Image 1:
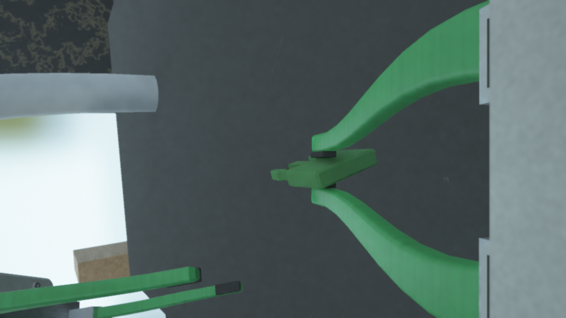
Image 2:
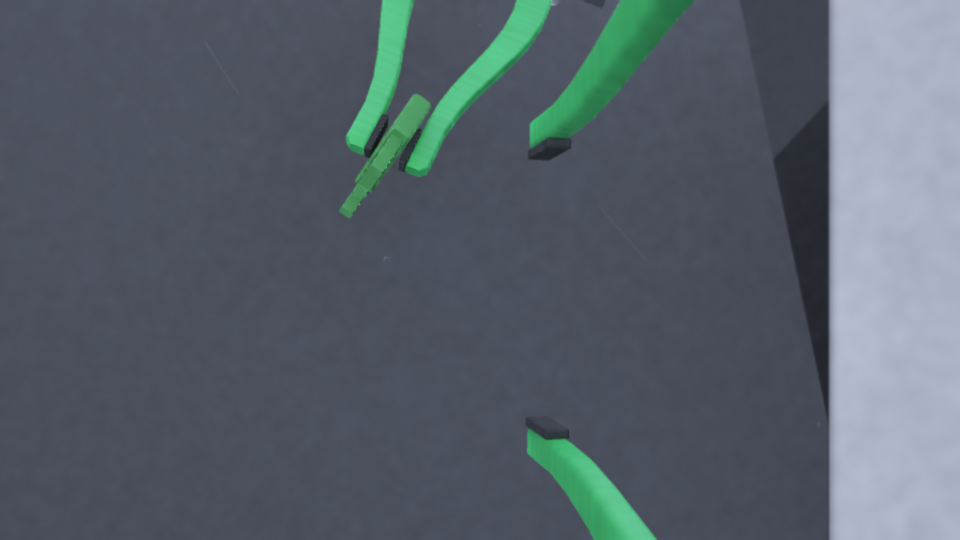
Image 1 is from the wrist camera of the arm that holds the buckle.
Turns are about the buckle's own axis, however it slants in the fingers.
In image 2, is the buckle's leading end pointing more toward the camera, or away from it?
Toward
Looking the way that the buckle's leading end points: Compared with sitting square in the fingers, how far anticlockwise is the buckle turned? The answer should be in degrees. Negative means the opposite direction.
18.3
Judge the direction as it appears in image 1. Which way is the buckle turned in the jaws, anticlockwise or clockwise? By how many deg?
Anticlockwise, 18.3°
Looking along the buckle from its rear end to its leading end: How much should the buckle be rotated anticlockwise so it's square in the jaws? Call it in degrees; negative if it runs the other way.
-18.3
